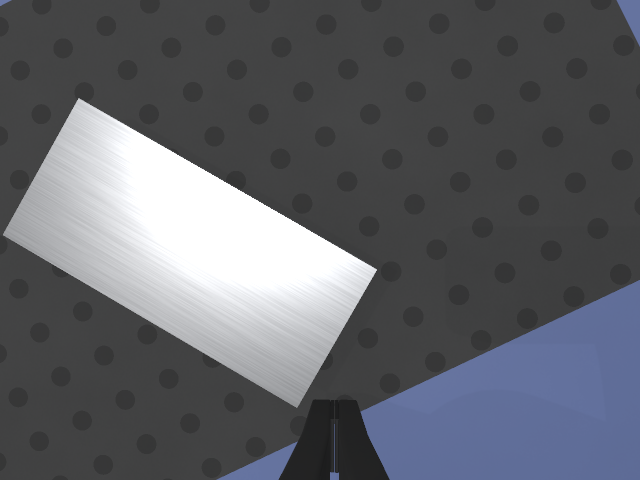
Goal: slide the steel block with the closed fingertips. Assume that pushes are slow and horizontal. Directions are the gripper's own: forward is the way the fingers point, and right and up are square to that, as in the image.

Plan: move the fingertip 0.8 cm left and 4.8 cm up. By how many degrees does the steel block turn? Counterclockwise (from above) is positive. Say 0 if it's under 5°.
18
